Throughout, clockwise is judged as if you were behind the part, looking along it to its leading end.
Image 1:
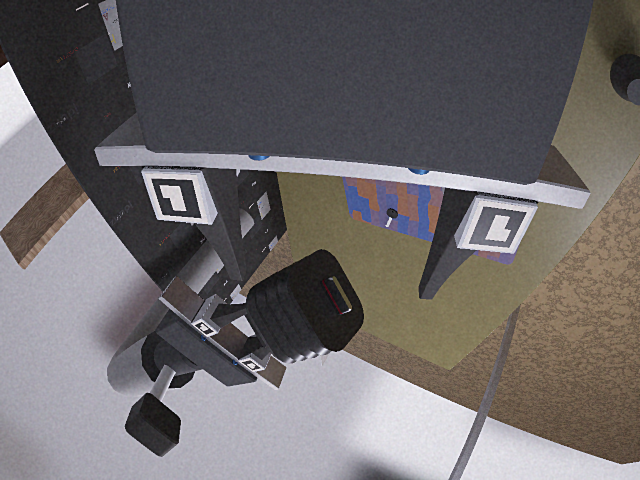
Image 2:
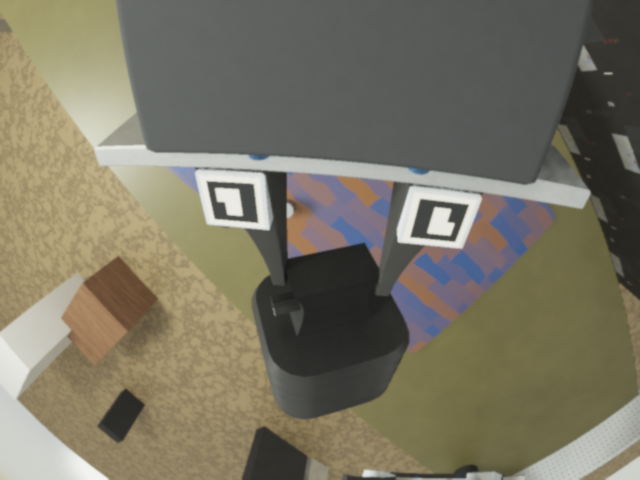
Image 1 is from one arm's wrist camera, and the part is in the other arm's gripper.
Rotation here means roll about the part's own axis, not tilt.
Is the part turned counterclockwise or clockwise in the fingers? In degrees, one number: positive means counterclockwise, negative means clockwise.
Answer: +23.8
